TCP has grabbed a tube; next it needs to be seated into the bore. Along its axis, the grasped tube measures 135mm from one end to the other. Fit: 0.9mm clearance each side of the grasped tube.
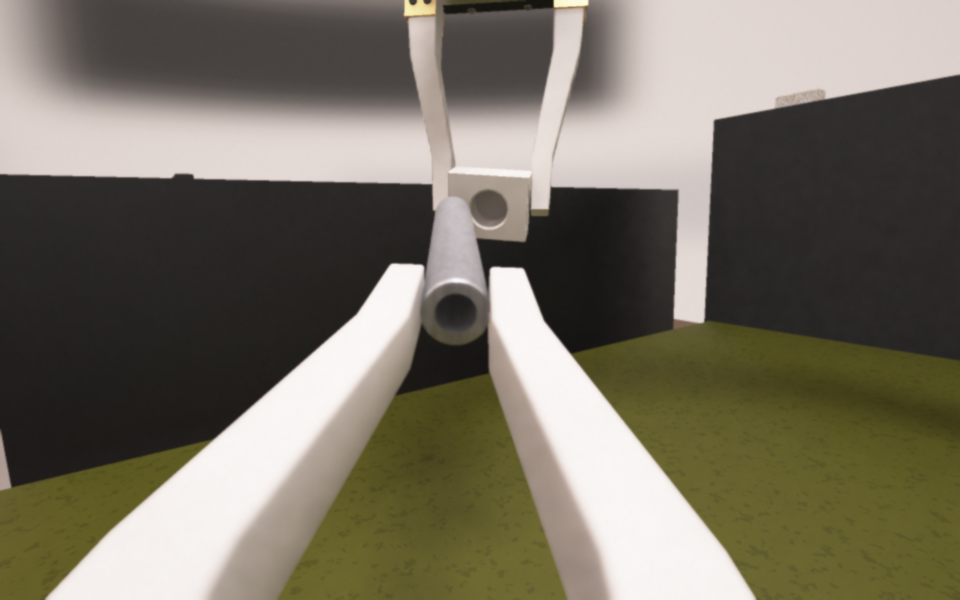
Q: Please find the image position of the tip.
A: (453, 214)
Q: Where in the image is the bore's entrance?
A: (488, 209)
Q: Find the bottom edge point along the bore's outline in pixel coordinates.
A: (488, 227)
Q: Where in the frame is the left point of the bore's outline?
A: (470, 209)
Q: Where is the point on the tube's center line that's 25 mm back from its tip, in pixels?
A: (453, 224)
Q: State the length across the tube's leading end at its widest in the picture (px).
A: 35
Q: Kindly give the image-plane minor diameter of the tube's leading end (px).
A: 35
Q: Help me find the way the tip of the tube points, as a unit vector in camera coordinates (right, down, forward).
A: [-0.06, -0.34, 0.94]
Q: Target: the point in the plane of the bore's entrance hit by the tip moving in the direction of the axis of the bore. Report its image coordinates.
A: (457, 208)
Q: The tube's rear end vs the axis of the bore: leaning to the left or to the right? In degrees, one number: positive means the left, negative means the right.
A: -12
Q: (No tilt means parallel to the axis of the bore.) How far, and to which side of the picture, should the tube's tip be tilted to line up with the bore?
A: 12° to the right
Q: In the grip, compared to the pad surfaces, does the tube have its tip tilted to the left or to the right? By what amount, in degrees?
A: 3° left
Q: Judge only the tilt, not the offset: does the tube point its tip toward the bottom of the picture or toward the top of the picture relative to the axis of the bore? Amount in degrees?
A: 3° down
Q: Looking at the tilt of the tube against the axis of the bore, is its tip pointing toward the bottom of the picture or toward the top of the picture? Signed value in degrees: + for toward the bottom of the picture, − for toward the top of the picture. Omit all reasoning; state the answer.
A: 3
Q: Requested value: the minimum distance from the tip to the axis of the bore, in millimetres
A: 16.1
